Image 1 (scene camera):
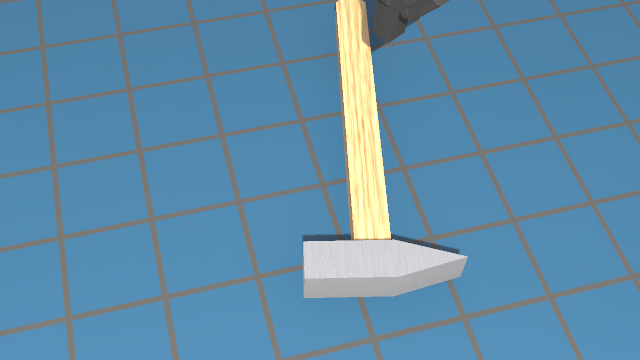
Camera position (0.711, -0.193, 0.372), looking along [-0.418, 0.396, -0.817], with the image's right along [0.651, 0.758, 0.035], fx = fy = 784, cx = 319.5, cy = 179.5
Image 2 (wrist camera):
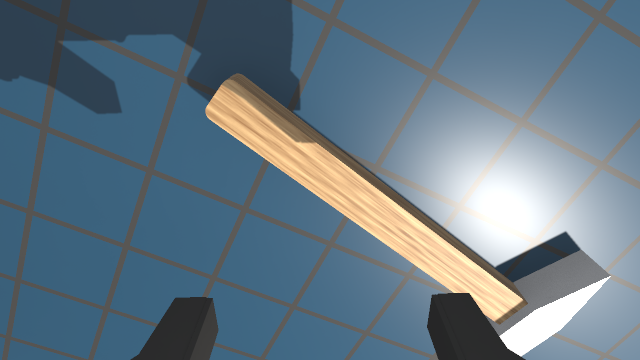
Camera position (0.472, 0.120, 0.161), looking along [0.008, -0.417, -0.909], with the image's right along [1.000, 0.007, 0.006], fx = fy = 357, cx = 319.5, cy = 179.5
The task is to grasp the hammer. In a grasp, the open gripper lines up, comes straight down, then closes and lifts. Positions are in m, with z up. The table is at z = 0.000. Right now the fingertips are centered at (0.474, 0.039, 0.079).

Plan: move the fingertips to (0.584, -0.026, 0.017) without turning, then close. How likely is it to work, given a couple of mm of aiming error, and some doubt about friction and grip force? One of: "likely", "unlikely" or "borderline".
likely
